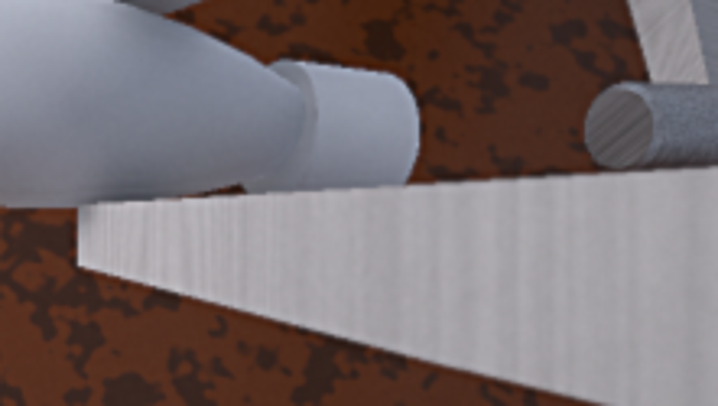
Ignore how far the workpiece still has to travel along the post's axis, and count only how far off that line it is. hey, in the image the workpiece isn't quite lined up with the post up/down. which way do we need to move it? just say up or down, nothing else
up

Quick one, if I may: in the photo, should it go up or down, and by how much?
Up, 1.7 mm

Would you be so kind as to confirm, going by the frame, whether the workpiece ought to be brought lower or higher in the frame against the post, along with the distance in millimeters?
Higher, 1.7 mm

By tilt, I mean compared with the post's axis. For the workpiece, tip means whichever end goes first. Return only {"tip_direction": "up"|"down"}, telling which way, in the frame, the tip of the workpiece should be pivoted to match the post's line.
{"tip_direction": "up"}

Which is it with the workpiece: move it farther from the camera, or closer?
Move it closer to the camera, 2.9 mm.

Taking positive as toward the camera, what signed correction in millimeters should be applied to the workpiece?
+2.9 mm

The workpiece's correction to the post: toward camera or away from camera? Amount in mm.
Toward camera, 2.9 mm.
